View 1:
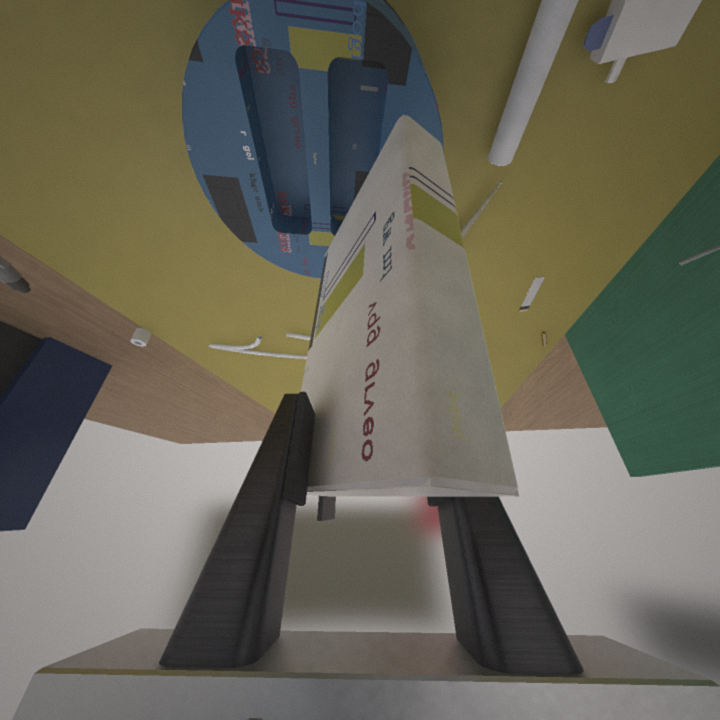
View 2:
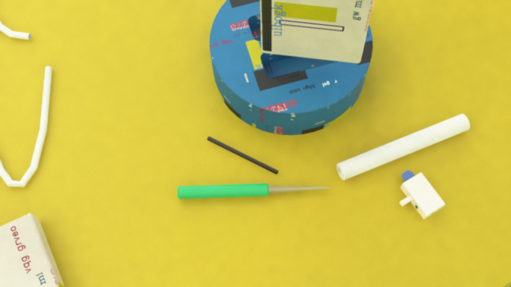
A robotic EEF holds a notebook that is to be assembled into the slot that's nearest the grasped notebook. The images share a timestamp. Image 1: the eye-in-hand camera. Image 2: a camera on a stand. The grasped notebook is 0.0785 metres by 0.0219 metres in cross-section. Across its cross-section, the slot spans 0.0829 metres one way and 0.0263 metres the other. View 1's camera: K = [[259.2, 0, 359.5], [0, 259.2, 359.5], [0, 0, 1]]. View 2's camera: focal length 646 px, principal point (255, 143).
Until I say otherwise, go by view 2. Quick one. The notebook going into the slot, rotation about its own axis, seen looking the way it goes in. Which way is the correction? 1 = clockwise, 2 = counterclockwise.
2
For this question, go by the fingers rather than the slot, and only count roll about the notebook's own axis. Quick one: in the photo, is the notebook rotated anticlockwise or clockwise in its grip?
It's rotated clockwise in its grip.
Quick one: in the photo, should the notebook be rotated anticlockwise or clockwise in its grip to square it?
It should be rotated anticlockwise in its grip.
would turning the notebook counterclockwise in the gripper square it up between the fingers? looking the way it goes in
yes
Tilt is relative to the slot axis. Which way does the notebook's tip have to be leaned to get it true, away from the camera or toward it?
Away
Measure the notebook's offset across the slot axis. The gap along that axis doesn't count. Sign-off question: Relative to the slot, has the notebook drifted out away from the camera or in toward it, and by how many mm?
In toward the camera, 11 mm
